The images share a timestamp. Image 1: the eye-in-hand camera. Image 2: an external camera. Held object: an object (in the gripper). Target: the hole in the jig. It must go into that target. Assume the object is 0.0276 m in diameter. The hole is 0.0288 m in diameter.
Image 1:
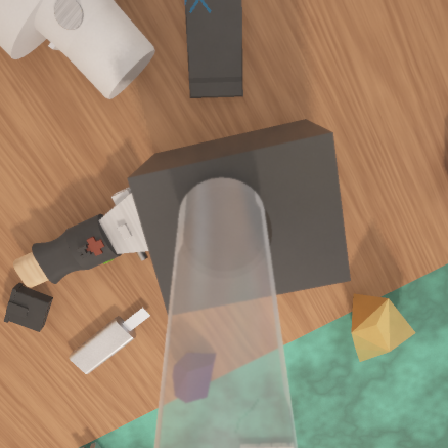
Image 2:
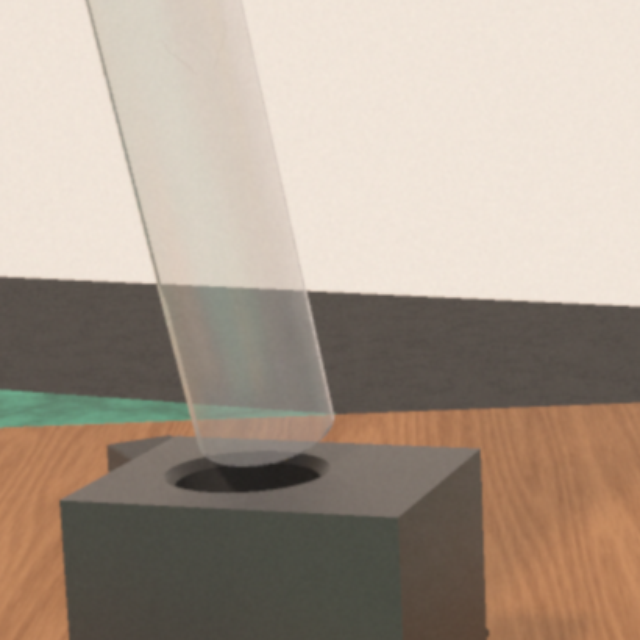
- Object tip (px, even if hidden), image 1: (221, 214)
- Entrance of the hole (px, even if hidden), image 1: (224, 234)
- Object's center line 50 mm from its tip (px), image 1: (223, 325)
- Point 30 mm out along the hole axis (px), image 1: (222, 264)
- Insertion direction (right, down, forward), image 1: [0.01, -0.41, 0.91]
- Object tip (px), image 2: (267, 433)
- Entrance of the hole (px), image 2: (247, 471)
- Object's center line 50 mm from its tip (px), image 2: (213, 207)
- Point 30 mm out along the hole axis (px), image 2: (239, 321)
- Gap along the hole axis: 6 mm
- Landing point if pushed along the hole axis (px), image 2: (268, 461)
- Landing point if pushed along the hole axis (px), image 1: (222, 210)
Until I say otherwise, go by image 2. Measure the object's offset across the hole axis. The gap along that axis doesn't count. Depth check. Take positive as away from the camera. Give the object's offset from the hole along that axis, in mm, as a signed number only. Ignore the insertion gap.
+7
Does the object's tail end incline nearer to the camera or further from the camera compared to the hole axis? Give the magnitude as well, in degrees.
Nearer, 16 degrees
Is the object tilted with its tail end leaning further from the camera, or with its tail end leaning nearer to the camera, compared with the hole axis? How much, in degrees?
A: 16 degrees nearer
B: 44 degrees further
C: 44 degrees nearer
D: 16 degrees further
A
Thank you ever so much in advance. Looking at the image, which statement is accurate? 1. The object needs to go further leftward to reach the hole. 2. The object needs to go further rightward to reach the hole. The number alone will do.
1
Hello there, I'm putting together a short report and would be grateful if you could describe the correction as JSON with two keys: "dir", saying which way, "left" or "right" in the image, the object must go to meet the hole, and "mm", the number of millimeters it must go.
{"dir": "left", "mm": 4}
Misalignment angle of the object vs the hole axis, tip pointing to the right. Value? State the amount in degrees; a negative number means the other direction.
+9
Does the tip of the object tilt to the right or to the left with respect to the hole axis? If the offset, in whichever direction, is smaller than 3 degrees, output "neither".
Right
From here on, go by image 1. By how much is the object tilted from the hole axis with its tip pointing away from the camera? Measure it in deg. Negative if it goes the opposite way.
-18
